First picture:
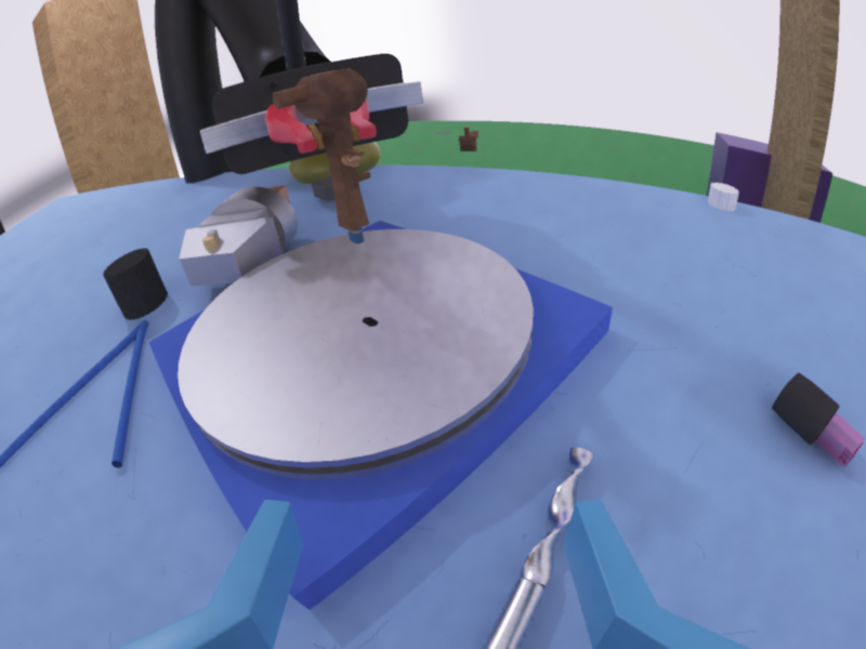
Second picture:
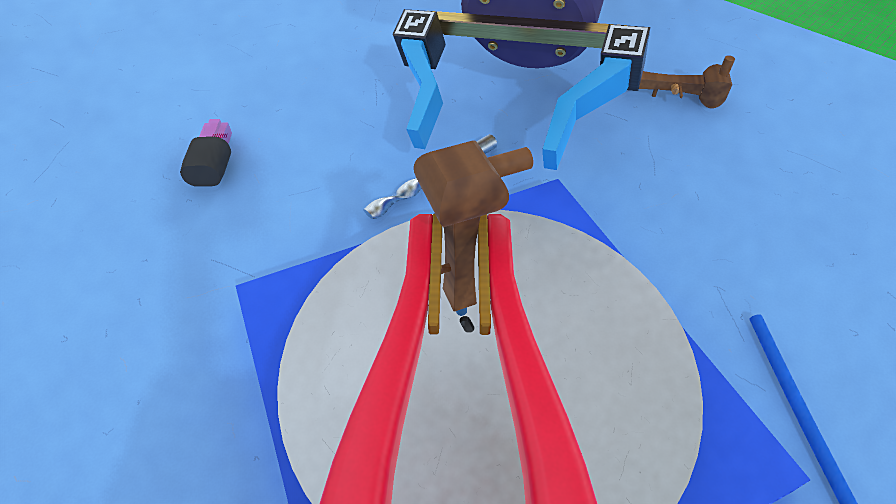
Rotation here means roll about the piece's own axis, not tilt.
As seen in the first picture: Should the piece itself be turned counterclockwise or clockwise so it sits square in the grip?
clockwise
